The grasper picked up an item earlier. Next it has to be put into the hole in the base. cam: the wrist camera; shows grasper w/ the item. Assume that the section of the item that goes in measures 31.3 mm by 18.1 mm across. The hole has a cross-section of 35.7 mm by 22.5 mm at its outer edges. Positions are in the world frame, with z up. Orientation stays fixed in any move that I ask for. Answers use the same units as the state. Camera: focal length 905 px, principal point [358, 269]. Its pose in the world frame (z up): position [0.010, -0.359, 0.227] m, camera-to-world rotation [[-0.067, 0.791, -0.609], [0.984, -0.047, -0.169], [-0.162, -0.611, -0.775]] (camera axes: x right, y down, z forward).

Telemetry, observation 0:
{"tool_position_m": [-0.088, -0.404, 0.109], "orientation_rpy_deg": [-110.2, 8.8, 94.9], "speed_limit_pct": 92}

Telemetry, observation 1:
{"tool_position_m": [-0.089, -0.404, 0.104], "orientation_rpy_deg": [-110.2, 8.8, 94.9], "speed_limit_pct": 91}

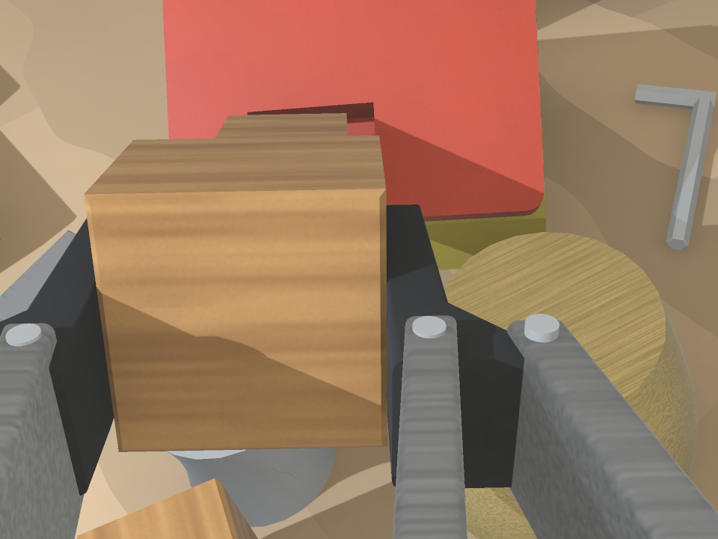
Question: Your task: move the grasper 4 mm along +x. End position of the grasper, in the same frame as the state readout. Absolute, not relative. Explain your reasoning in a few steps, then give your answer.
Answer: Now at [-0.089, -0.404, 0.104]
Move by [0.004, 0.000, 0.000]
x: -0.089 + 0.004 = -0.085
y: -0.404 + 0.000 = -0.404
z: 0.104 + 0.000 = 0.104
Answer: [-0.085, -0.404, 0.104]
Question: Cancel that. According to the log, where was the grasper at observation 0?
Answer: [-0.088, -0.404, 0.109]
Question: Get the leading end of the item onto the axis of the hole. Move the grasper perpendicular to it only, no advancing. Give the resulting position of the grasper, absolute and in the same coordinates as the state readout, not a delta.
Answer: [-0.089, -0.399, 0.104]
